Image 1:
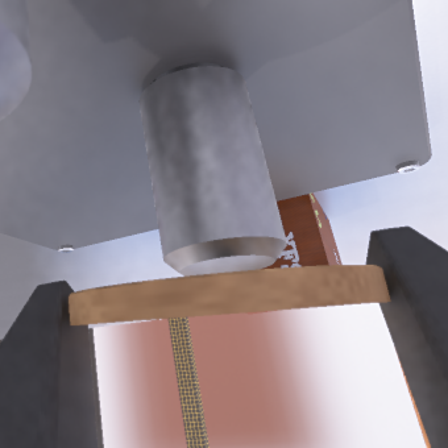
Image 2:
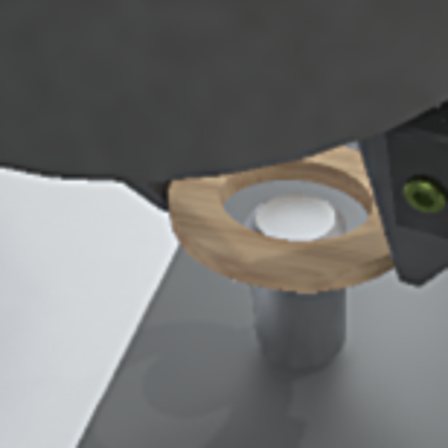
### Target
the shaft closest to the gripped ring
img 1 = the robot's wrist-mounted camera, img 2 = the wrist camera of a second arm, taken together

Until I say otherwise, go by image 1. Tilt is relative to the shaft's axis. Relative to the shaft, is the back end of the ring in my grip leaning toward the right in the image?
No
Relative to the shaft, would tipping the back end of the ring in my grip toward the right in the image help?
Yes
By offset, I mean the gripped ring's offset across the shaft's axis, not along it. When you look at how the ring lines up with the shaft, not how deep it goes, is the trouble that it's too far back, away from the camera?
No
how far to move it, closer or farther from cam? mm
farther, 3.2 mm
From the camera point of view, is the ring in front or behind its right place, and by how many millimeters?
In front, 3.2 mm
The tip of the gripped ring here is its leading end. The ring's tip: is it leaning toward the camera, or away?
toward
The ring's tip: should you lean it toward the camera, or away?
away
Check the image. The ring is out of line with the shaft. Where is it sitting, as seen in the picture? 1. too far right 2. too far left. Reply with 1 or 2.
2
